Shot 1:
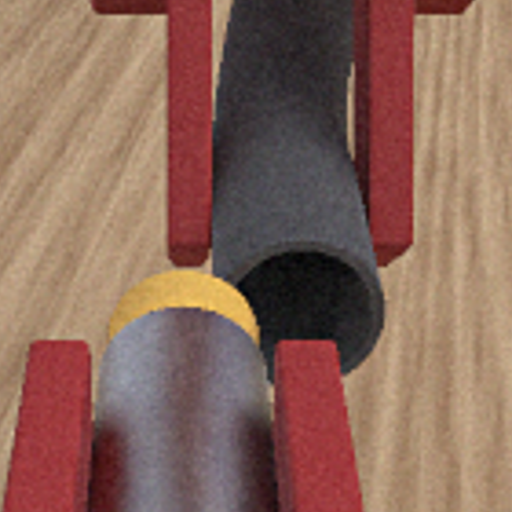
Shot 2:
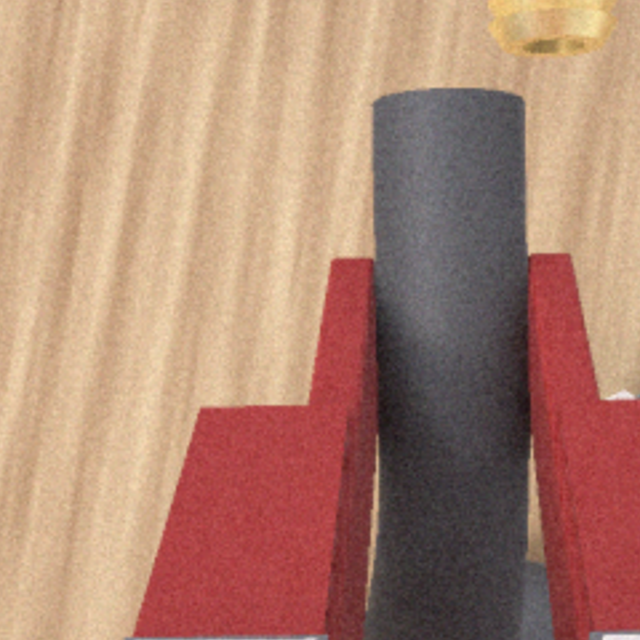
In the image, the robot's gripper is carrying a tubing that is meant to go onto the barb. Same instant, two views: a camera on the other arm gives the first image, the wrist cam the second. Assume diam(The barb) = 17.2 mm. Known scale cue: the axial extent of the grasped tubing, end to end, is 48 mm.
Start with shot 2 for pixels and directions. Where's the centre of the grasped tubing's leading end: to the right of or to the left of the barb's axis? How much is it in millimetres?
14.2 mm left

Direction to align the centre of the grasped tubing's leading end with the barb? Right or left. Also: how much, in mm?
14.2 mm right

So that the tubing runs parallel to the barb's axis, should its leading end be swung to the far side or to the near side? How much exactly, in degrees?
0.0 deg

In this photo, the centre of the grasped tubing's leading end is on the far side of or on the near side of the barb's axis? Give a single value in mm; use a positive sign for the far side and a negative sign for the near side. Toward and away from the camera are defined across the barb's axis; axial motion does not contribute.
1.6
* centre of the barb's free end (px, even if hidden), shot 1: (182, 326)
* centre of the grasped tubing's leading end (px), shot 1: (300, 316)
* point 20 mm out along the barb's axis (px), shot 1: (182, 251)
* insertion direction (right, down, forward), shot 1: [0.00, 0.54, -0.84]
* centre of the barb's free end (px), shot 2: (553, 46)
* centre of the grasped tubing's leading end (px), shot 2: (447, 101)
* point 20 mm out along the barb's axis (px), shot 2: (555, 197)
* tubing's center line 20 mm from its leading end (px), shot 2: (450, 249)
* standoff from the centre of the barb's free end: 6.6 mm
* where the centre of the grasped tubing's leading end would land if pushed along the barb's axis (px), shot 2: (446, 53)
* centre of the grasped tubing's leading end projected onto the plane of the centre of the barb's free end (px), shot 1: (303, 343)

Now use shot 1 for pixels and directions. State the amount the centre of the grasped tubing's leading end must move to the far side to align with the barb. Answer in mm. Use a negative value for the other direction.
-3.3

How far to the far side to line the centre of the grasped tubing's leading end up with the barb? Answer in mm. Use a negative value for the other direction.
-3.3
